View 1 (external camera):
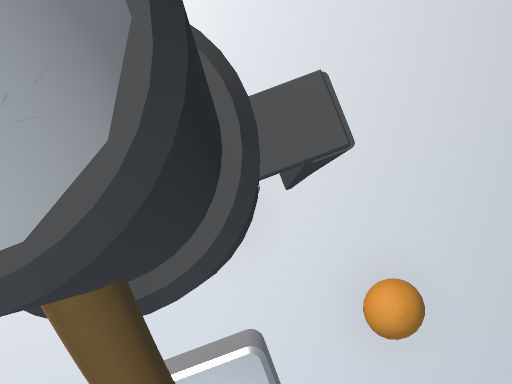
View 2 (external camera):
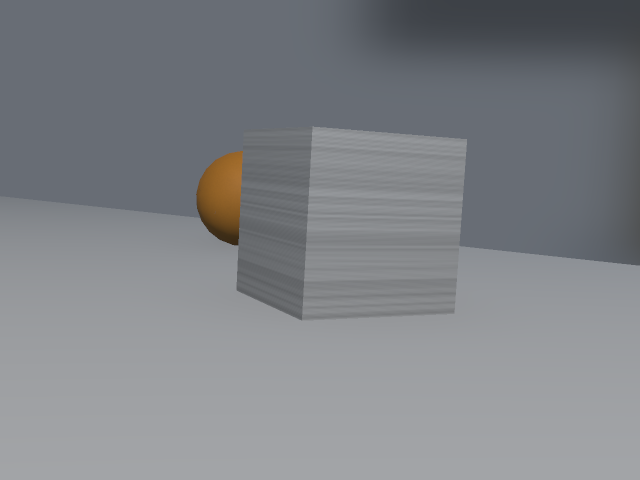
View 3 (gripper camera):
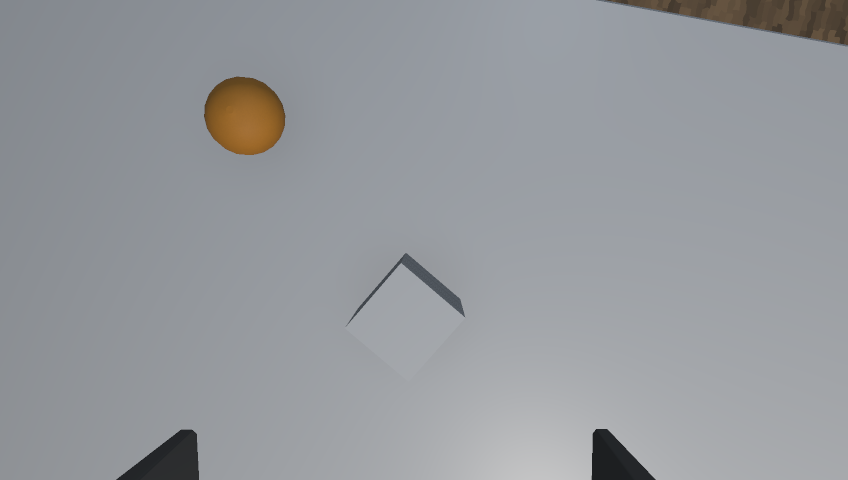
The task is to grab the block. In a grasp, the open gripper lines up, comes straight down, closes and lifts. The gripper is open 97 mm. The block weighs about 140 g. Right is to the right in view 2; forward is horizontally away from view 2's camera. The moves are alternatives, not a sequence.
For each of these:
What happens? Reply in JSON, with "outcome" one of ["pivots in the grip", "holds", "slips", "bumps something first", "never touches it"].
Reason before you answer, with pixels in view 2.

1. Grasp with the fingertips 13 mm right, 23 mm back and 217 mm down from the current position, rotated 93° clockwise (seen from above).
Open fingertips: (371, 263) and (464, 240)
Their height above the table: 20 mm
Way in: clear.
The fingers overlap it by 35 mm from their tips.
They meet a corner or a slope.
That's too steep for friction to hold.
Answer: {"outcome": "slips"}

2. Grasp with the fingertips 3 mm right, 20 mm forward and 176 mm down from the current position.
Open fingertips: (270, 122) and (525, 131)
Their height above the table: 61 mm
Way in: clear.
Between the pads: nothing. They close 5 mm short of it.
Answer: {"outcome": "never touches it"}

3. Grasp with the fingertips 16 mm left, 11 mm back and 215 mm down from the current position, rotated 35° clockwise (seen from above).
Open fingertips: (260, 223) and (430, 254)
Their height above the table: 22 mm
Way in: clear.
The fingers overlap it by 34 mm from their tips.
Width at the pads: 54 mm
Once gripped, the pads press on it about 5° from head-on.
Weight: about 140 g
Center of mass: (345, 218), 4 mm horizontally from the middle of where it's gripped
The pads can hold that.
Answer: {"outcome": "holds"}
